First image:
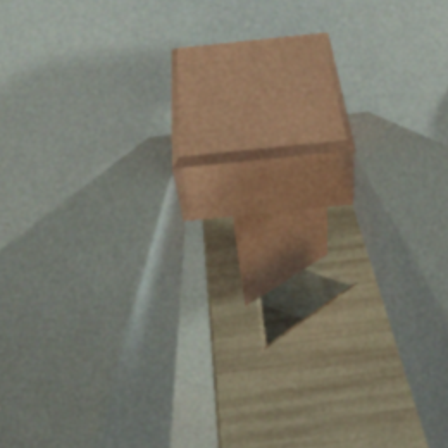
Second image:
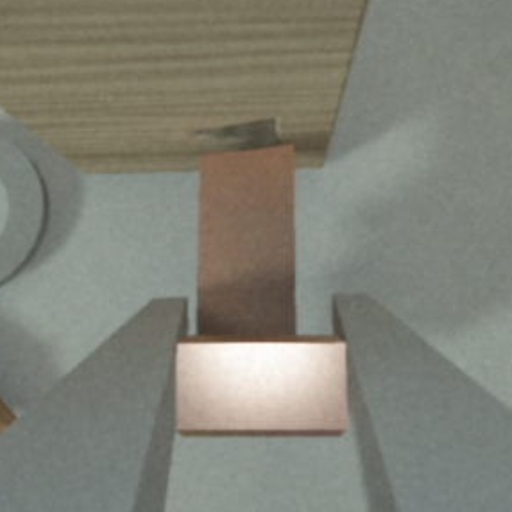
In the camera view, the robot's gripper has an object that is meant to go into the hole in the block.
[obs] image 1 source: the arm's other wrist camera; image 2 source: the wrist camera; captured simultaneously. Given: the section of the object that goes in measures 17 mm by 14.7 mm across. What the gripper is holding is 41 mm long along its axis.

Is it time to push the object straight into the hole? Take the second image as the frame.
No. Shift the object 3 mm to the left and 5 mm nearer to the camera. Then guide it straight in.
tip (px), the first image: (270, 261)
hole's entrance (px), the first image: (290, 291)
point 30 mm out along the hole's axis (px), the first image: (279, 177)
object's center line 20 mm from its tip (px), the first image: (263, 188)
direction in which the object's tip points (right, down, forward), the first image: [0.09, 0.69, 0.71]
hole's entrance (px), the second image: (242, 134)
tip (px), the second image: (261, 154)
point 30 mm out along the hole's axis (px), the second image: (245, 336)
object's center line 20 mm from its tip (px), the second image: (261, 281)
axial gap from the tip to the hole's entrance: 2 mm
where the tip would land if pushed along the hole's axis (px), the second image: (260, 141)
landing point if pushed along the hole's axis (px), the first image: (271, 268)

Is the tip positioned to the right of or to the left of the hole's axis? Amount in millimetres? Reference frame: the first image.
3 mm left

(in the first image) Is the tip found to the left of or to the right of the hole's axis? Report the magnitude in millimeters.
3 mm left
